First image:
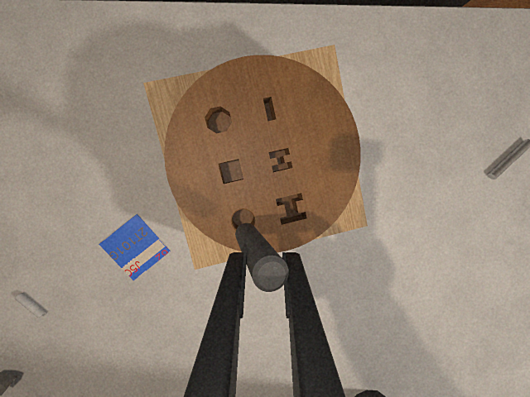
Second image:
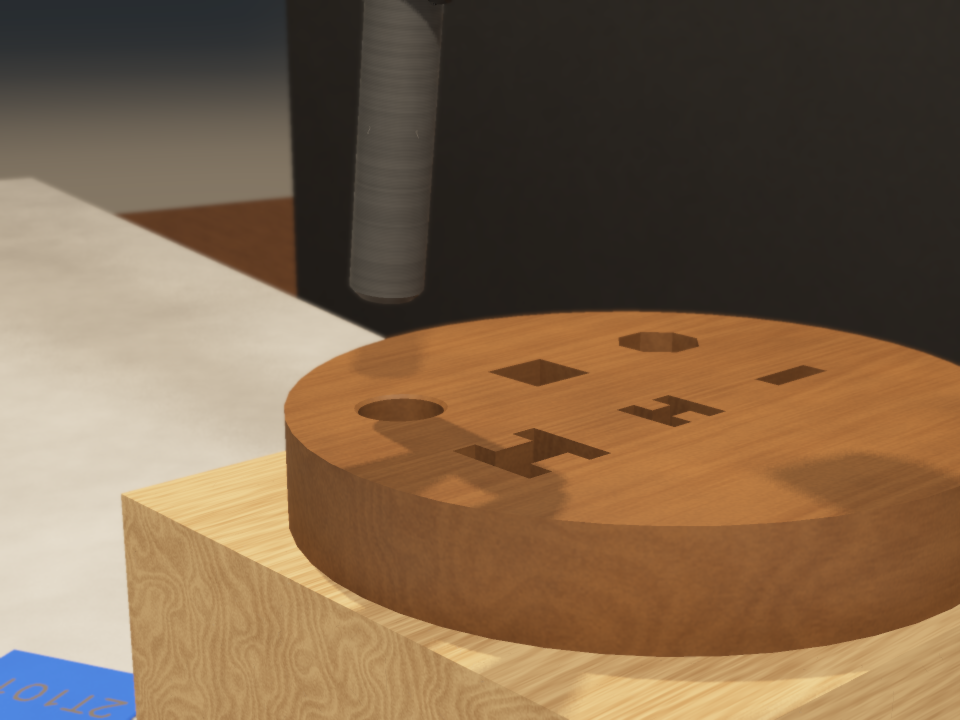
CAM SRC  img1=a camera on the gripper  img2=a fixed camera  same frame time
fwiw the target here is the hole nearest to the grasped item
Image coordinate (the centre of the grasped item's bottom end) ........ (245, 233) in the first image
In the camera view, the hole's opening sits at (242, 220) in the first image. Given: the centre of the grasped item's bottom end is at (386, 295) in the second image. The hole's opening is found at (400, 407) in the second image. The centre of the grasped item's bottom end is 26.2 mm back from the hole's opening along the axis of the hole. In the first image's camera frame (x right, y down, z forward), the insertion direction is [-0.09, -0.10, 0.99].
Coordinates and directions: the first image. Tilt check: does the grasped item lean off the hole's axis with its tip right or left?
left
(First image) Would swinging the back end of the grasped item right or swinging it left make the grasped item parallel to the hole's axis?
left
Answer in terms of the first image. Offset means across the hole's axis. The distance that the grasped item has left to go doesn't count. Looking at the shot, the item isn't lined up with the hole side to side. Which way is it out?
Right
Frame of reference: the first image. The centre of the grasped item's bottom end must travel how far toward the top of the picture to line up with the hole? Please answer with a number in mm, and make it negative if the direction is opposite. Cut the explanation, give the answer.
4
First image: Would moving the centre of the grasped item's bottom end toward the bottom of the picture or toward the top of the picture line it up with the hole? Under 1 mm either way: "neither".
up
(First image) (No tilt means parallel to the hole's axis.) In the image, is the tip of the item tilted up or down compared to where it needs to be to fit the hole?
down
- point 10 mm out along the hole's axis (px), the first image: (243, 223)
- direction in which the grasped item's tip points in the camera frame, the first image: [-0.20, -0.07, 0.98]
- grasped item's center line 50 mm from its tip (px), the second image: (400, 61)
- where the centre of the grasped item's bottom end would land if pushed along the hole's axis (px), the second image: (388, 412)
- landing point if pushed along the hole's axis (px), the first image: (245, 225)
